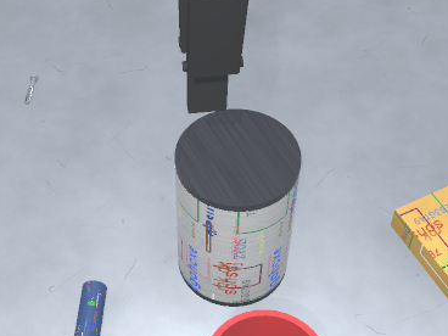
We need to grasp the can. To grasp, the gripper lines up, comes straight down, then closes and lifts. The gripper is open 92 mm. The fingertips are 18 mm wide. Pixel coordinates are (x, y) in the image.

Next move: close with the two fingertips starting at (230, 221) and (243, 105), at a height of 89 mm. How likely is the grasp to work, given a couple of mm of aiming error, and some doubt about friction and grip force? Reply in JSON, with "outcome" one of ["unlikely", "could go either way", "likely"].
{"outcome": "unlikely"}
